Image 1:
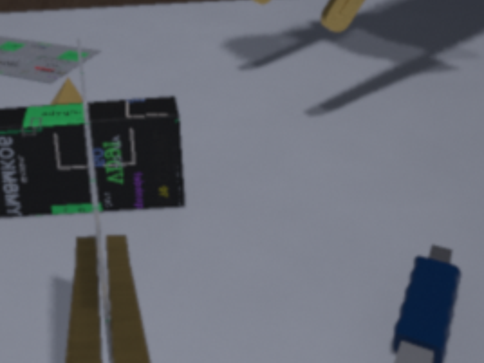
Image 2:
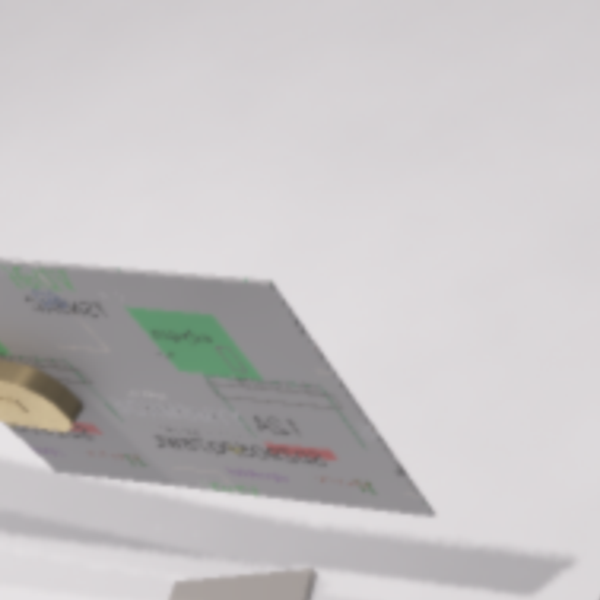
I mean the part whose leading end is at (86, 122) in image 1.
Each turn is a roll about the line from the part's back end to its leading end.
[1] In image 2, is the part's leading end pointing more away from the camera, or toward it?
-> Toward
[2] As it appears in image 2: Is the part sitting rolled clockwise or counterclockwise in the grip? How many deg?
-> 2° clockwise
